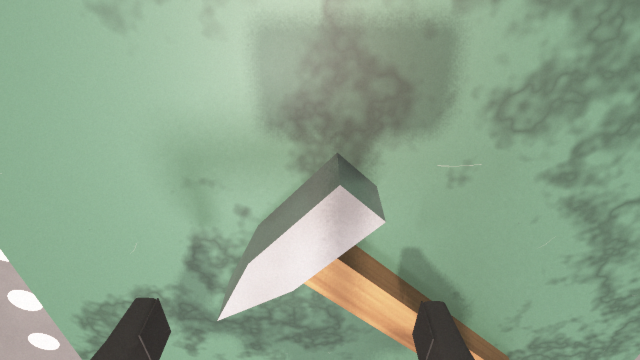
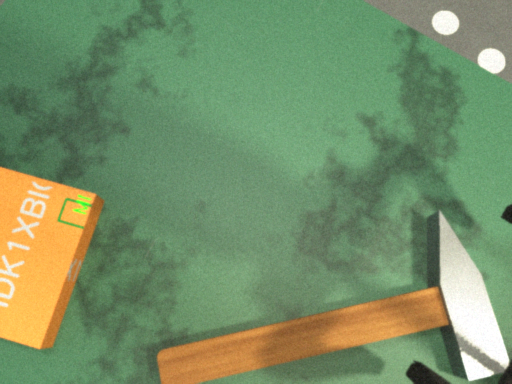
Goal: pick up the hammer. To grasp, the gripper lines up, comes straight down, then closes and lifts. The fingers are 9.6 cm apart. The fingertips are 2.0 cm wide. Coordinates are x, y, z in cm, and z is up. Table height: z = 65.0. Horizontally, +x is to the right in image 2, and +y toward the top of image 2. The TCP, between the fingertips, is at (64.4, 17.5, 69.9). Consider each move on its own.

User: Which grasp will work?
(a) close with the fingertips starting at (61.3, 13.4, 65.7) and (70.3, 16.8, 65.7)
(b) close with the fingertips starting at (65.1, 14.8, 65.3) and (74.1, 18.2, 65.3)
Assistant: (a)

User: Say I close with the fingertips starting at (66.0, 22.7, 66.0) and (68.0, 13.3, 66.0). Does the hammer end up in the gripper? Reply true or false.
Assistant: false

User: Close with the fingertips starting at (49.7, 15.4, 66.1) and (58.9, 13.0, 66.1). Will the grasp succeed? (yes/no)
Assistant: no

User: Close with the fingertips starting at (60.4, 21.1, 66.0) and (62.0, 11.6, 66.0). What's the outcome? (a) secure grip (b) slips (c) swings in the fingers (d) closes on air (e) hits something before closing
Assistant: a

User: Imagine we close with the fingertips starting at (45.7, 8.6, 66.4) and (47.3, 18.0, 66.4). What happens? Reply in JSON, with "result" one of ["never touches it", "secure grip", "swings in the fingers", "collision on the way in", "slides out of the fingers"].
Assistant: {"result": "swings in the fingers"}

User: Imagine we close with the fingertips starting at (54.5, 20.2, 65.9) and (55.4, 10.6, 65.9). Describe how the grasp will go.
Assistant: It swings in the fingers, since they grip too far from its center of mass.

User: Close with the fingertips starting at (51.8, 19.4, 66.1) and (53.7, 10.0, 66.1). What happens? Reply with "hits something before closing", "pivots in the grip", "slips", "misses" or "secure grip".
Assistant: pivots in the grip
